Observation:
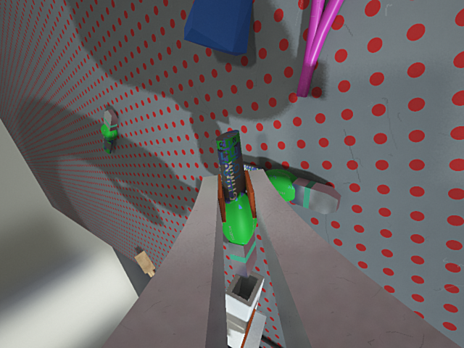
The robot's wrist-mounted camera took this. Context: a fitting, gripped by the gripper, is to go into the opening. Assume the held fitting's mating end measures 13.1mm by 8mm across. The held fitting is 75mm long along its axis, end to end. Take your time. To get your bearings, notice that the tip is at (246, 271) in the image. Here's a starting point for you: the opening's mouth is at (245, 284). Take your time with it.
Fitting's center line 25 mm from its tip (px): (241, 234)
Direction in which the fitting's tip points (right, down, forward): [0.12, 0.90, 0.42]
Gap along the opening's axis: 0.014 m
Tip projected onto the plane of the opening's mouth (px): (243, 287)
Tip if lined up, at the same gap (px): (248, 269)
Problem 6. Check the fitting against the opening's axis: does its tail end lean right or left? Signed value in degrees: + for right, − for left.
-13.5
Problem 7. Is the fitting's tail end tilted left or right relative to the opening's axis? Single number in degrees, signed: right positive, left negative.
-13.5
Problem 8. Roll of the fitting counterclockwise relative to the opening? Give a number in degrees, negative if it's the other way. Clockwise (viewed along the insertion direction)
0.7
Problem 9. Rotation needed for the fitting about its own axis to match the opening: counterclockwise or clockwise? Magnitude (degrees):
0.7 deg clockwise
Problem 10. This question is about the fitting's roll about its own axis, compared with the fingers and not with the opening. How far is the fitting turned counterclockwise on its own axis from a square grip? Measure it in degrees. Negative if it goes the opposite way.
-29.8
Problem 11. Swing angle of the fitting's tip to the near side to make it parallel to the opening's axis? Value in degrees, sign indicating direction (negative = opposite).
-4.0
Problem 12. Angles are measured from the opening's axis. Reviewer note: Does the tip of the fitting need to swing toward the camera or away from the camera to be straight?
The tip needs to swing 4.0° away from the camera.
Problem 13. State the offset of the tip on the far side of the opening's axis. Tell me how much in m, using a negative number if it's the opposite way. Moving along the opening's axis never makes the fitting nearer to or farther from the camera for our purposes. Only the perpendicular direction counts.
-0.002
